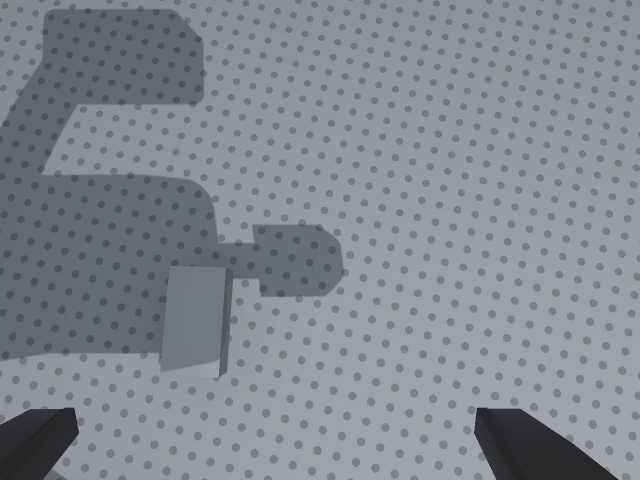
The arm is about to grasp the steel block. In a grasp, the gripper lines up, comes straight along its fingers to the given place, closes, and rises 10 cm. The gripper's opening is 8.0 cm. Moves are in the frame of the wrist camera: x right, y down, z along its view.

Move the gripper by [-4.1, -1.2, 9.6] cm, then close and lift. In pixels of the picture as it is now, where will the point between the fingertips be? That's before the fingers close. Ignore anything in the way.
[203, 295]

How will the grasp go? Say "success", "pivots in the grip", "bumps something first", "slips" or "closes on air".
success

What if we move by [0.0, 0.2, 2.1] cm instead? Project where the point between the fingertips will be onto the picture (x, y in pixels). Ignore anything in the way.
[284, 391]

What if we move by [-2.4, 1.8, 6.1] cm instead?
[223, 397]

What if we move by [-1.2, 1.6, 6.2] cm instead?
[259, 390]

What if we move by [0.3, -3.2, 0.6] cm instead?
[293, 259]

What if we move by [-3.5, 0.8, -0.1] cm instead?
[99, 458]
